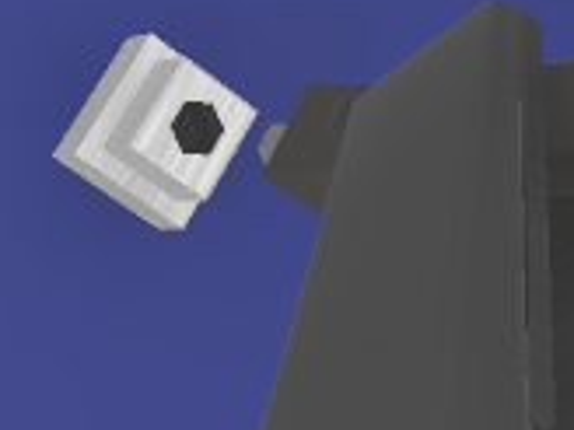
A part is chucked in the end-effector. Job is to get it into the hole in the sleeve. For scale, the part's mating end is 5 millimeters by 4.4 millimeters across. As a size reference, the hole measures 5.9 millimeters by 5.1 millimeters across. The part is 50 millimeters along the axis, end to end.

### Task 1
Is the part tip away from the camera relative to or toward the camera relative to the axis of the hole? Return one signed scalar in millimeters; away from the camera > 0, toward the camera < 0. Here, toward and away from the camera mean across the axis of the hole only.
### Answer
1.4
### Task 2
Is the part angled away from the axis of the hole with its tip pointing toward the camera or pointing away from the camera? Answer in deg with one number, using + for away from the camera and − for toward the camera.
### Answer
0
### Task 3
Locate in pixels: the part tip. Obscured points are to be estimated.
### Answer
(281, 149)
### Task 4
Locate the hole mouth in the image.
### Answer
(197, 128)
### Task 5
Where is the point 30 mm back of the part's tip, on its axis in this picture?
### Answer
(478, 134)
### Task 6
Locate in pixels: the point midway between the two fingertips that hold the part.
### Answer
(496, 101)
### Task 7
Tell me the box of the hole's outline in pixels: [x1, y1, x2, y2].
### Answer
[171, 100, 223, 155]
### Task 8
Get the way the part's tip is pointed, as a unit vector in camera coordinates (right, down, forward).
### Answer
[-0.61, 0.10, 0.79]
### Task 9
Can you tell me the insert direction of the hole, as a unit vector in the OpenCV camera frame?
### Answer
[-0.61, 0.10, 0.79]
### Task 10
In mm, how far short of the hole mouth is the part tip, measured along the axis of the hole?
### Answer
13.2 mm
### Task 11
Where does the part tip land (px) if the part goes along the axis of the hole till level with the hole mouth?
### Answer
(213, 154)
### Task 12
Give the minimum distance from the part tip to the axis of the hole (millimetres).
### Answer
3.1 mm
